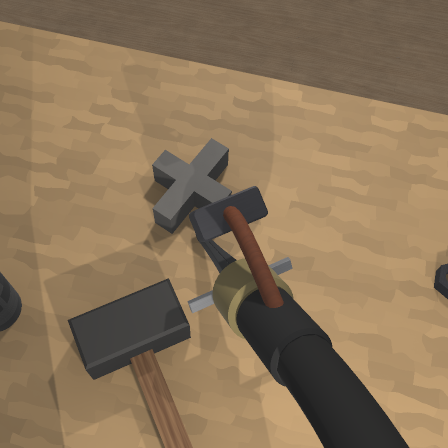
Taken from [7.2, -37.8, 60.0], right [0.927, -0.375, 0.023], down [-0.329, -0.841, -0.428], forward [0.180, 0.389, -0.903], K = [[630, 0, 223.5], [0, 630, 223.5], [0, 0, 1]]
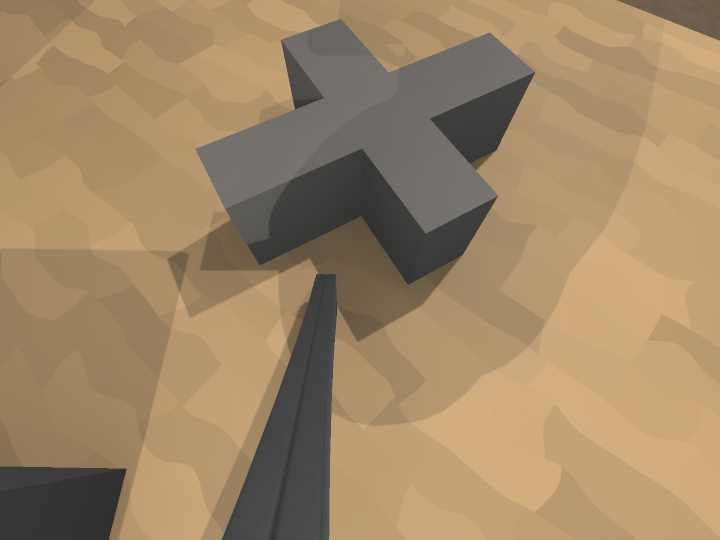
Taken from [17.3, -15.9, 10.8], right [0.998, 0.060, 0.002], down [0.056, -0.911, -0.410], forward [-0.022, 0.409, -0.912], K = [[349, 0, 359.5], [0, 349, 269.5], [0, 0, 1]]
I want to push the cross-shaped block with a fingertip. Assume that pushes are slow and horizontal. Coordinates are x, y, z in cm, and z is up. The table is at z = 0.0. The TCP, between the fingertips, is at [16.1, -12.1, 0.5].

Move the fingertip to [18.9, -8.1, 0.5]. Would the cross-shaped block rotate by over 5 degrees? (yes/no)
yes

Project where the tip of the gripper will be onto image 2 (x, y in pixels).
[416, 193]

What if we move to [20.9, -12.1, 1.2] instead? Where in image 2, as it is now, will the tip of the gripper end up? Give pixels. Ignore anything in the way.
[487, 292]
